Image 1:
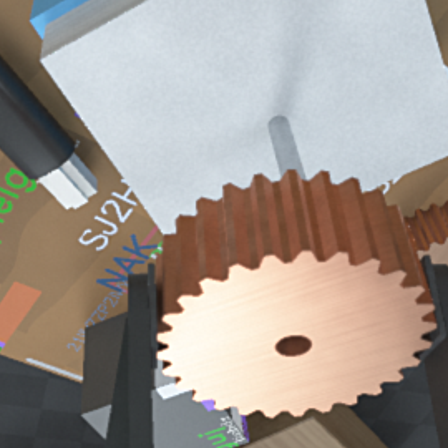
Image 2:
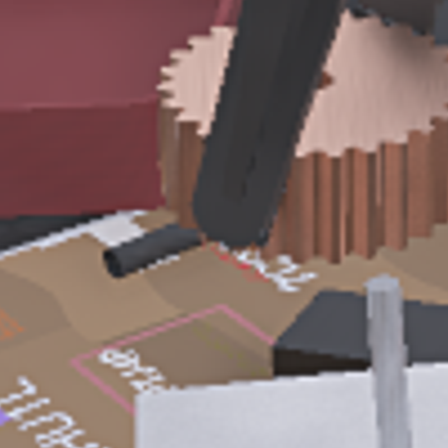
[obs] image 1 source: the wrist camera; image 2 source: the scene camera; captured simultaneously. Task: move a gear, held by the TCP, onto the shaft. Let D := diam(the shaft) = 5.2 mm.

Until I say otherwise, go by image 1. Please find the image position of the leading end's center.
(281, 266)

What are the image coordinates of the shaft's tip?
(305, 220)

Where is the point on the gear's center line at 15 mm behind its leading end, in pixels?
(291, 333)

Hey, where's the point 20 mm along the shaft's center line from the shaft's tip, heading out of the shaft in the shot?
(324, 287)

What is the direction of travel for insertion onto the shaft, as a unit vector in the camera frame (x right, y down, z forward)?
[-0.04, -0.70, 0.71]

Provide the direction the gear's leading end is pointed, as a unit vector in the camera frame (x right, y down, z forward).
[-0.01, -0.77, 0.63]

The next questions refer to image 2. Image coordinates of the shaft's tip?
(382, 284)

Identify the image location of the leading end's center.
(313, 184)

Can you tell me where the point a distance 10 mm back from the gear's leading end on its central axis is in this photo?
(313, 125)

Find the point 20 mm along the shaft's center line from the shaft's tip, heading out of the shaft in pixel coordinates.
(373, 166)

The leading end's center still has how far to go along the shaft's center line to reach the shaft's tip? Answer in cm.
2.0 cm

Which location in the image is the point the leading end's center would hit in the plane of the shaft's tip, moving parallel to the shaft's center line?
(324, 305)

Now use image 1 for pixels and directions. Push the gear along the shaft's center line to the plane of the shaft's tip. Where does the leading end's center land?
(266, 198)

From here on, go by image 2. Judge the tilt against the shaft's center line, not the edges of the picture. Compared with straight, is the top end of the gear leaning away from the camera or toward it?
Toward

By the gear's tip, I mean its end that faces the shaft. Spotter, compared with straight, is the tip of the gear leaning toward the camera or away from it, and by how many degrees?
Away from the camera, 4°

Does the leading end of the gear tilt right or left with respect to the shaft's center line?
Left

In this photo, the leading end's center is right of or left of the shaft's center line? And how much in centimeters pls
Left, 0.9 cm

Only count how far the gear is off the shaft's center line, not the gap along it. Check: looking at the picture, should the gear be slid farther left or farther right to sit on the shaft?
Farther right

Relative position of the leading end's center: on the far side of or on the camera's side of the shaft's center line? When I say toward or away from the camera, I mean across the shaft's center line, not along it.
Camera's side

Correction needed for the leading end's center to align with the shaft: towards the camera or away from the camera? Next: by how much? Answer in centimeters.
Away, 0.5 cm

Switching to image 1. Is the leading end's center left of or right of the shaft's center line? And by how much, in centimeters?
Left, 0.7 cm
